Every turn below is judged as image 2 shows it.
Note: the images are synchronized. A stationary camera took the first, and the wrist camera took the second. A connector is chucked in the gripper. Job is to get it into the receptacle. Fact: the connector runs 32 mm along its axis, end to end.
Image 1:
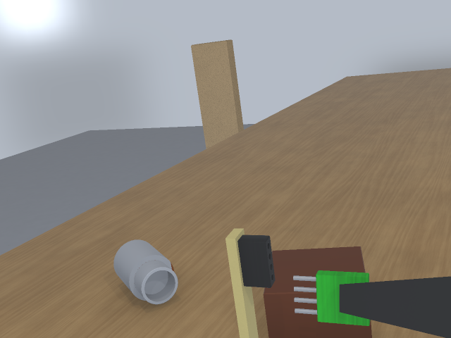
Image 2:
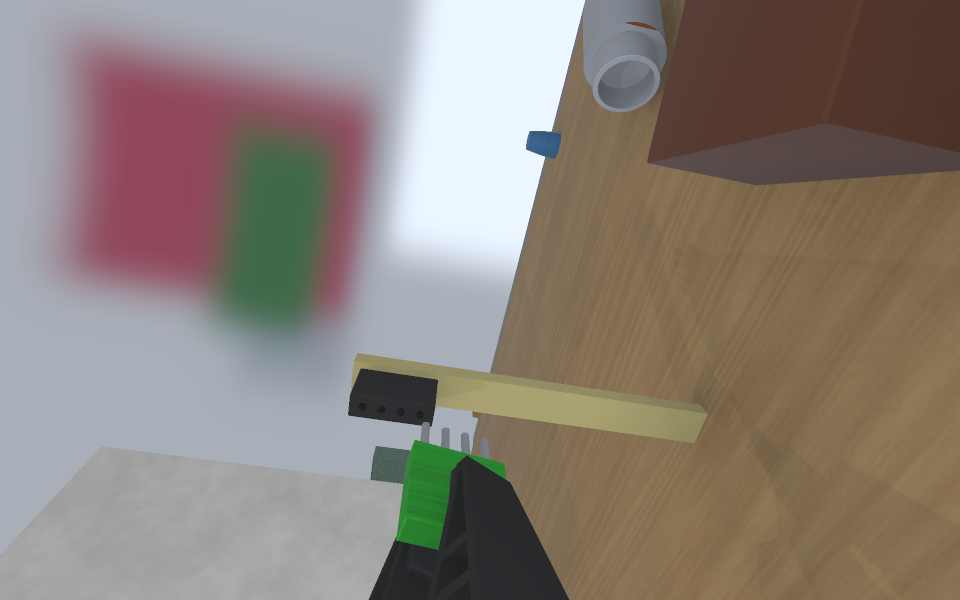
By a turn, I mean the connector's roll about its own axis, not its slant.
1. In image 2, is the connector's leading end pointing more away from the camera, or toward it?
Away

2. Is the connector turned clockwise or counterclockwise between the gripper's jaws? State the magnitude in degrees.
19° counterclockwise

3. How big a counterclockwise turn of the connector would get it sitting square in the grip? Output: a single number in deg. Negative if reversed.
-19
